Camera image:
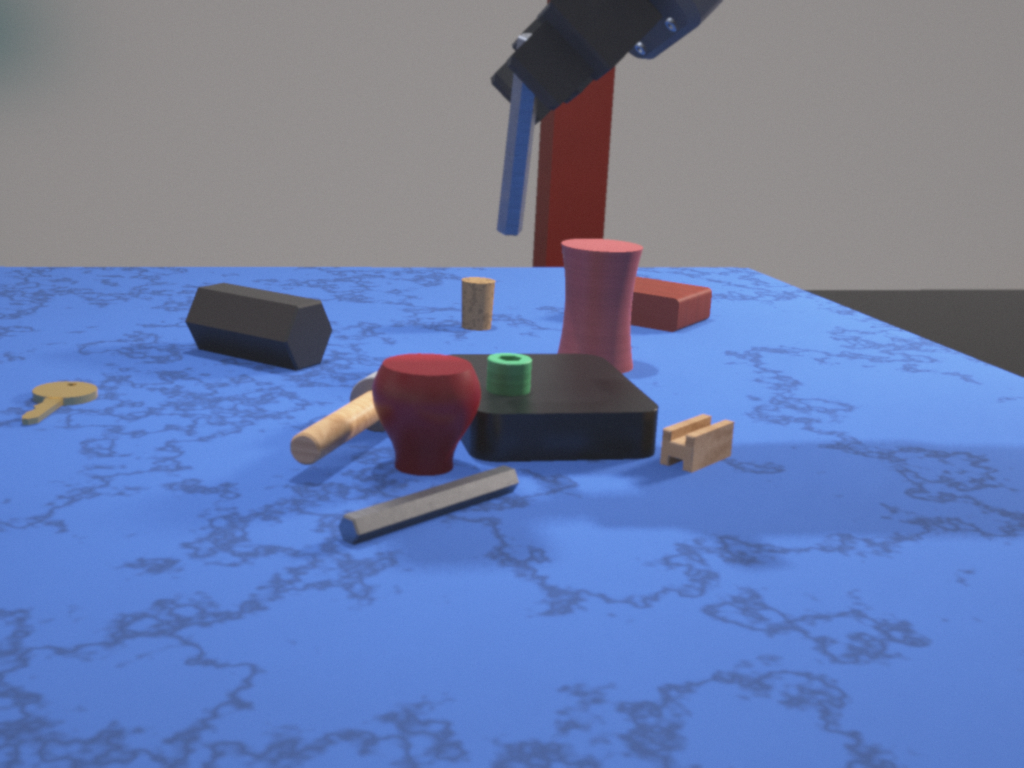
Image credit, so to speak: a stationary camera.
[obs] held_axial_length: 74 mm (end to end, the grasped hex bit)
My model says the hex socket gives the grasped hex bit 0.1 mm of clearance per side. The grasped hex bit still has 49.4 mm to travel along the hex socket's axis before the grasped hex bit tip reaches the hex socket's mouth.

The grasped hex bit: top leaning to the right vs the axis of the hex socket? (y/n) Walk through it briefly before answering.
Bottom at (509, 231)
50 mm back along its center line: (523, 103)
If it were straight, that would be at (515, 96)
The difference has a component of 8.3 px to the right
At about 2.75 px/mm, that's 8.3 / 2.75 = 3.0 mm
Its top leans asin(3.0 / 50) = 3° that way, so its bottom points to the left
So: Yes

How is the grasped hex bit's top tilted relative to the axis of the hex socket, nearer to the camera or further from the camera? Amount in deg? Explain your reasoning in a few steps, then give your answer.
If it were straight, the grasped hex bit would be seen about 82° from end-on
It's seen about 68° from end-on
Its top leans 82 - 68 = 14° nearer to the camera, so its bottom points further from the camera
So: 14° nearer

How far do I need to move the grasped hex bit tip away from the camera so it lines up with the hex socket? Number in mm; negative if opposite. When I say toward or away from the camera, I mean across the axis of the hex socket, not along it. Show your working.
Bottom at (509, 231), hex socket at (509, 358)
Gap along the axis ≈ 49.4 mm
Pushed straight in, it lands at (502, 358)
Its miss has a component of 0.6 px nearer to the camera
Scale that way ≈ 0.61 px/mm
Offset = 0.6 / 0.61 = 1.0 mm
So: +1.0

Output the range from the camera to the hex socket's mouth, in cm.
49.7 cm
